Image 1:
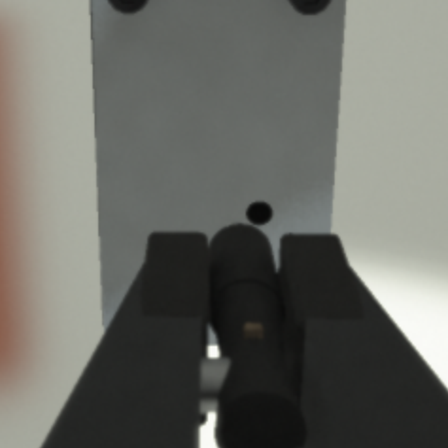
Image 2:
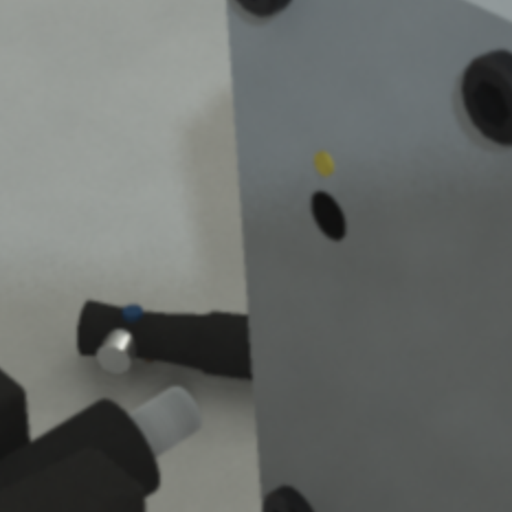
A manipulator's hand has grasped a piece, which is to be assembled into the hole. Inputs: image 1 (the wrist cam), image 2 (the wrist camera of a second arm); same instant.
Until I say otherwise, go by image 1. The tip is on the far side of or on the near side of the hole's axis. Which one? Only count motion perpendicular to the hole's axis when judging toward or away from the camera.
Near side

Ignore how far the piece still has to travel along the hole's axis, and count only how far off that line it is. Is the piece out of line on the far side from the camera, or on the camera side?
On the camera side, 7.3 mm.

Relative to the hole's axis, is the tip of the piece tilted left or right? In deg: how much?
Left, 1 deg

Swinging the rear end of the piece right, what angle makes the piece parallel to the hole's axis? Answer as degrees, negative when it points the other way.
-1

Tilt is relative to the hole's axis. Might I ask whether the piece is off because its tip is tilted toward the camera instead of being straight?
No

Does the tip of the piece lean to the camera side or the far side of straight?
It leans to the far side, by 5°.

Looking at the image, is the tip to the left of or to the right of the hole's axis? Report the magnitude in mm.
Left, 3.5 mm

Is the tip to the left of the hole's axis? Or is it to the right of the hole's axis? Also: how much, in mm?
Left, 3.5 mm
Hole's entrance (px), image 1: (259, 213)
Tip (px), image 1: (237, 233)
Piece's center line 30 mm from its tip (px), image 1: (255, 390)
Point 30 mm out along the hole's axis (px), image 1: (280, 339)
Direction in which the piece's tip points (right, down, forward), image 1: [0.01, -0.18, 0.98]
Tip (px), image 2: (187, 407)
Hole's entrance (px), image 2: (328, 216)
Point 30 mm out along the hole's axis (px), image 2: (9, 377)
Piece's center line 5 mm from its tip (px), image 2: (134, 441)
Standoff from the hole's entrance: 18.1 mm
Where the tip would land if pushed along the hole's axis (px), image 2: (368, 308)
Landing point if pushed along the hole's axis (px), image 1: (231, 174)
